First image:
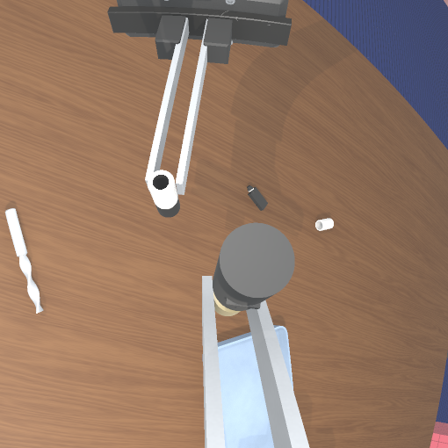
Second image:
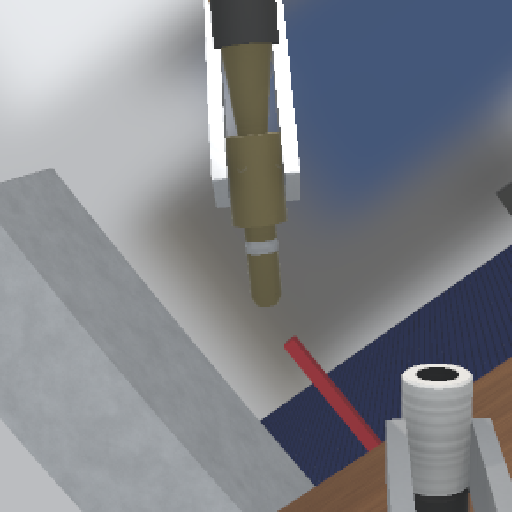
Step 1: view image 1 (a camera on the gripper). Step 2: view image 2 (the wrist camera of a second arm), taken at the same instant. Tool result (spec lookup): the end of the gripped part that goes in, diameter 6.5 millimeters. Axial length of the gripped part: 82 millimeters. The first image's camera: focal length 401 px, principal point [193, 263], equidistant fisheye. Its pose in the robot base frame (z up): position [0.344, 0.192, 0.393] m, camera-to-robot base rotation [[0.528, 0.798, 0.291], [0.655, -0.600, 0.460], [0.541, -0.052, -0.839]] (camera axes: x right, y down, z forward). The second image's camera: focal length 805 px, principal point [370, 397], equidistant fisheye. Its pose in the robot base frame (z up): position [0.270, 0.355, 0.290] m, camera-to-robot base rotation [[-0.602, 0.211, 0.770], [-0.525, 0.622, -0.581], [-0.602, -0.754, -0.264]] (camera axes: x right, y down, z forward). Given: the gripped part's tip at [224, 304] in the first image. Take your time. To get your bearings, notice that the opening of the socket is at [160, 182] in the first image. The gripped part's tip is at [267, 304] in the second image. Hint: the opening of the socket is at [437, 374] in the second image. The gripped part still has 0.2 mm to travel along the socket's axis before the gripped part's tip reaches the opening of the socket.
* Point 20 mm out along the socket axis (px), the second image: [438, 244]
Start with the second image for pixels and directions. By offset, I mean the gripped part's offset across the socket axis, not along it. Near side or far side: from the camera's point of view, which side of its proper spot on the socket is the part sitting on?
Far side
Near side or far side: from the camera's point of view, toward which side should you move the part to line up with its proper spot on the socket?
Near side
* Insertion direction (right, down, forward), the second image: [0.01, 0.94, 0.35]
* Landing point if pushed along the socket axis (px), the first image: [224, 304]
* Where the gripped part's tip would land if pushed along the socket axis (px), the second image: [267, 305]
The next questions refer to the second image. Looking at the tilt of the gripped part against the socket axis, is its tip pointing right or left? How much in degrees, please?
Right, 2°
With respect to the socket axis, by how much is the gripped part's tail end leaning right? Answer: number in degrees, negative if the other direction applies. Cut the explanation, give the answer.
-2
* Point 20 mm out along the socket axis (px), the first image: [153, 160]
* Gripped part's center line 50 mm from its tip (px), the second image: [247, 60]
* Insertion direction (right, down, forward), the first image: [0.05, 0.19, 0.98]
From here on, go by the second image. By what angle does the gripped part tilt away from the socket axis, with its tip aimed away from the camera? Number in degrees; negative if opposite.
0
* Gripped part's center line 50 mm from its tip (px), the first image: [238, 285]
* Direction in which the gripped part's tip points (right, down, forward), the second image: [0.05, 0.93, 0.36]
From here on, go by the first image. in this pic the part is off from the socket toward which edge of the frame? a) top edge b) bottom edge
b
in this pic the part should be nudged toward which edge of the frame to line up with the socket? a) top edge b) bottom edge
a
